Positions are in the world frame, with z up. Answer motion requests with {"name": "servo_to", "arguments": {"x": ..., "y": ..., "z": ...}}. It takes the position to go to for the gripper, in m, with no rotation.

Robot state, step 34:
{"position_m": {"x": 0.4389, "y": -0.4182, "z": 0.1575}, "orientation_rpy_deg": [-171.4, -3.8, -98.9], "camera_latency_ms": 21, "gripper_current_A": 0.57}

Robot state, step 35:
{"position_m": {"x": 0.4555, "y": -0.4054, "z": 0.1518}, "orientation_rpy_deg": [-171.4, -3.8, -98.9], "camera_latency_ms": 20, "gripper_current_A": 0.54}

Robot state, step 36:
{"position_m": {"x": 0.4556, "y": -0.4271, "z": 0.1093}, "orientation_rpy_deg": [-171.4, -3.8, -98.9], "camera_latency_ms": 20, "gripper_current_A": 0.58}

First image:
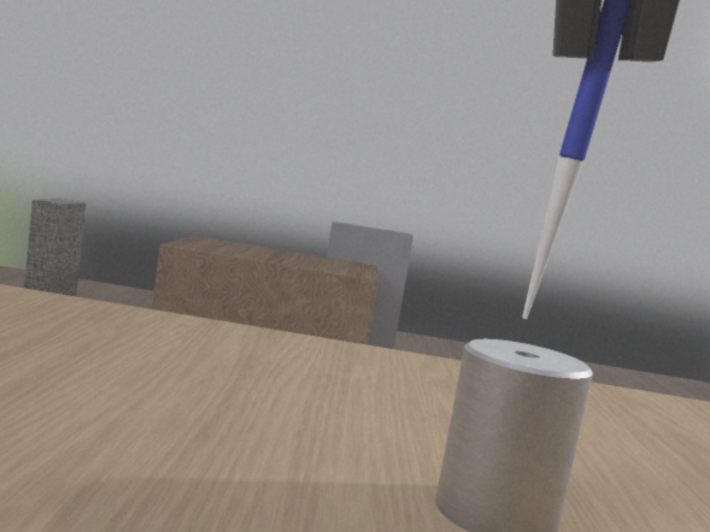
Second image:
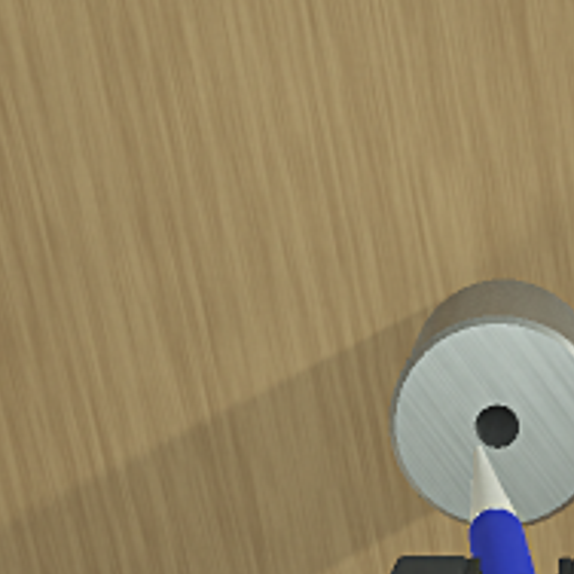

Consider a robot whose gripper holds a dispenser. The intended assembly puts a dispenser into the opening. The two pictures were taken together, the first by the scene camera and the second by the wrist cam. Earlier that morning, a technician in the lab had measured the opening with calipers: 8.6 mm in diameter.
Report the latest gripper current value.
0.58 A
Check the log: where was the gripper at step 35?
{"x": 0.4555, "y": -0.4054, "z": 0.1518}
